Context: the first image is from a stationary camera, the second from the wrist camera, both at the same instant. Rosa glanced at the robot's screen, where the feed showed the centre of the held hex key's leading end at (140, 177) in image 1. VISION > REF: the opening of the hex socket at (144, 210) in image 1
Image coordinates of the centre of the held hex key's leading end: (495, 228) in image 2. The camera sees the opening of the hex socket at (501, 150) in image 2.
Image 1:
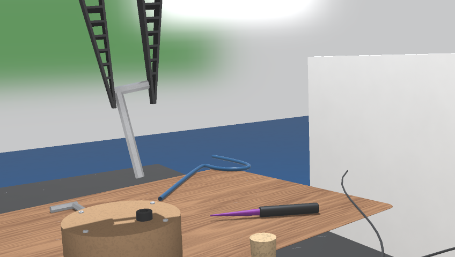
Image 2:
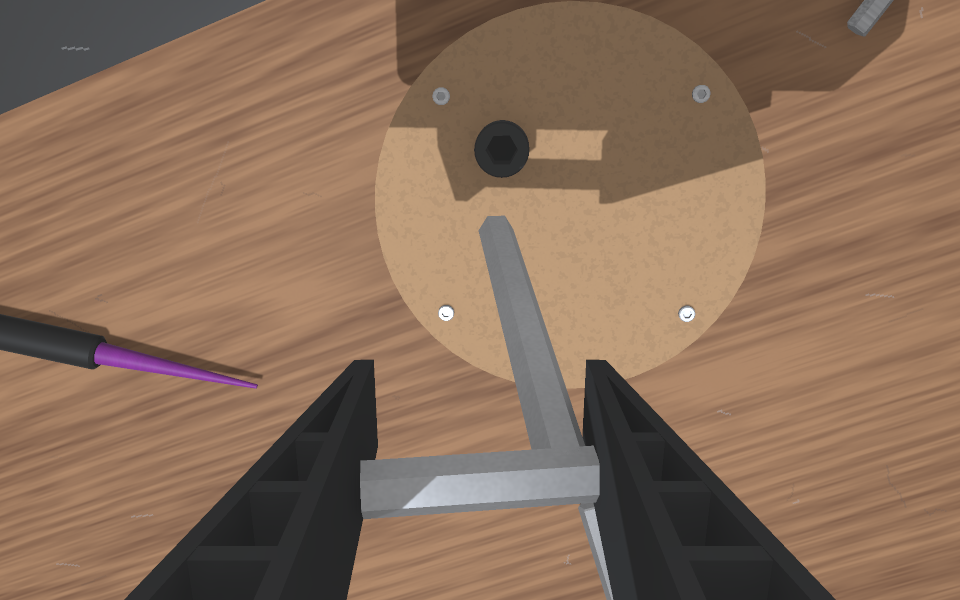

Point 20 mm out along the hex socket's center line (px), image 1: (142, 188)
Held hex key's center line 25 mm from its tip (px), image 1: (133, 150)
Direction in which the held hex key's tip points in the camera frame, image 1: [0.26, 0.96, -0.05]
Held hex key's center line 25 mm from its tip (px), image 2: (510, 282)
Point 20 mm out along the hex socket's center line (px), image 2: (500, 157)
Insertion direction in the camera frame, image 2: [0.05, -0.27, 0.96]
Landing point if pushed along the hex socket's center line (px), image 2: (498, 210)
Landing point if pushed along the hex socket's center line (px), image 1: (142, 206)
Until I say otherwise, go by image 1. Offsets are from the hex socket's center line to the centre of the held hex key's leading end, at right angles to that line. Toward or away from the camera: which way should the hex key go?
Toward the camera
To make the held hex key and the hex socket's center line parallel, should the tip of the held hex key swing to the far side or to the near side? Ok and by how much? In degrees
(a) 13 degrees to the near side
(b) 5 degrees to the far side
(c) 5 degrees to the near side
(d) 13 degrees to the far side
d
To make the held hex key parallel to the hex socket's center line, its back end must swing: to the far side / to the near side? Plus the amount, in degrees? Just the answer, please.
13 degrees to the near side
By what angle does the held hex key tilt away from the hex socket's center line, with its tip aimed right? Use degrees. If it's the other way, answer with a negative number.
11
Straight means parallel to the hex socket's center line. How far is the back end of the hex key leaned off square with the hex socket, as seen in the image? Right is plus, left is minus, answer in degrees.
-11°
